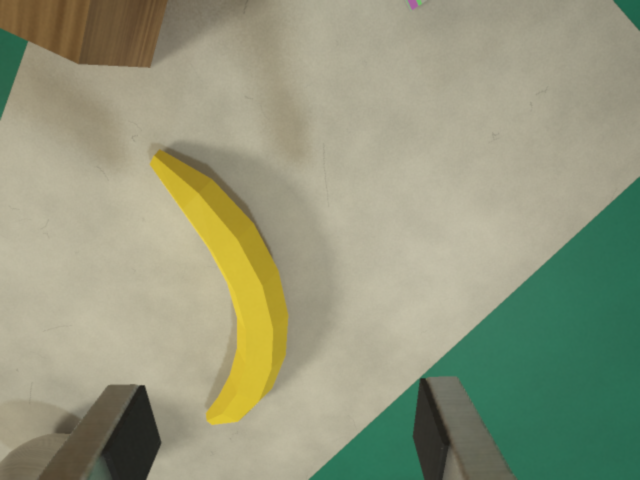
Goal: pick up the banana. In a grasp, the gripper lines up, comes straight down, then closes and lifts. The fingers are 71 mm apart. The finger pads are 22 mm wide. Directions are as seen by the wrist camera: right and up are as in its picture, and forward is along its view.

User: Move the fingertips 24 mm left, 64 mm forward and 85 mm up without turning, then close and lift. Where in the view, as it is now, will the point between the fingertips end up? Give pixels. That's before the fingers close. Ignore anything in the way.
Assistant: (245, 153)

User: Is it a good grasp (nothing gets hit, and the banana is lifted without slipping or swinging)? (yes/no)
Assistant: no

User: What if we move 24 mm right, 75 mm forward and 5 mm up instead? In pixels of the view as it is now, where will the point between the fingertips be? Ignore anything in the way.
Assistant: (349, 327)

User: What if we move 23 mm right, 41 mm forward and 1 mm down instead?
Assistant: (354, 363)

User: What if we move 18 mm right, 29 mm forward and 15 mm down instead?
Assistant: (344, 413)

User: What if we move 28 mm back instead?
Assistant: (271, 477)
